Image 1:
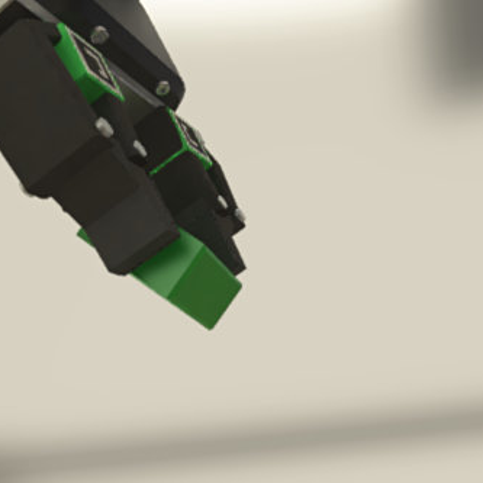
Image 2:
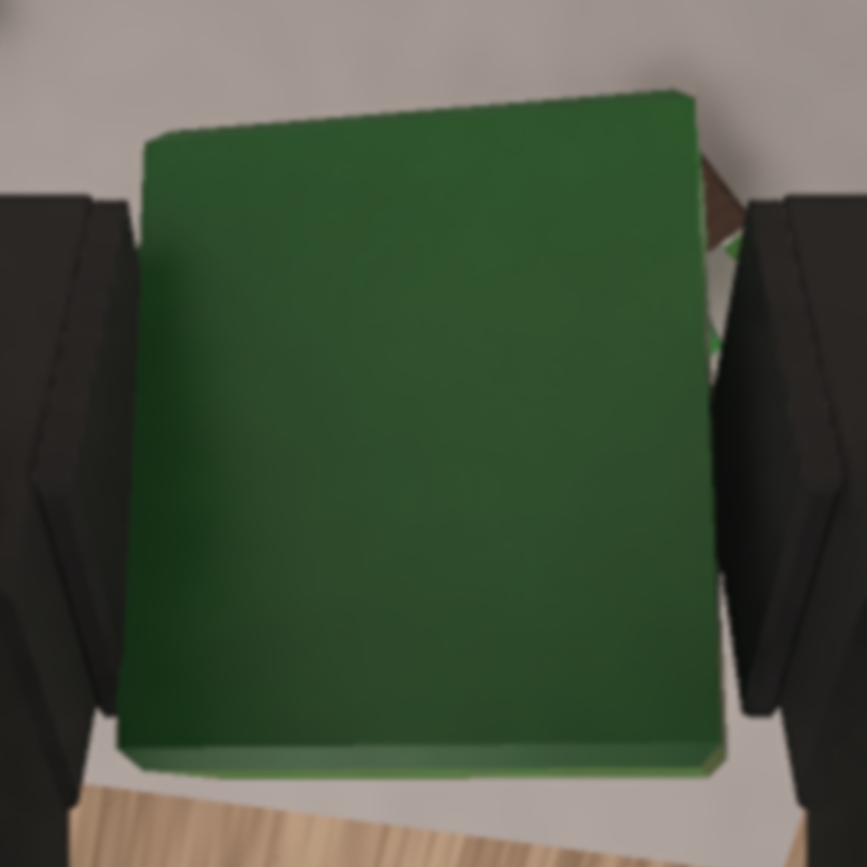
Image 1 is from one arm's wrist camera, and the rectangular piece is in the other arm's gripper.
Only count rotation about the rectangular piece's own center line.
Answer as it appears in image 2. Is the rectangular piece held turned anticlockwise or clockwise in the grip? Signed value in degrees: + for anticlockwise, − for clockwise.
+10.8

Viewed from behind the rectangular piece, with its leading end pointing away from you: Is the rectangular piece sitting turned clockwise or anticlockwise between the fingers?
Anticlockwise

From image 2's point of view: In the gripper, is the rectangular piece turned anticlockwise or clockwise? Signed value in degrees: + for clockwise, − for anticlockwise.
-10.8

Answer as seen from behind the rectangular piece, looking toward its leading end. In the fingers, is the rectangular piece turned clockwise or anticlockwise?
Anticlockwise
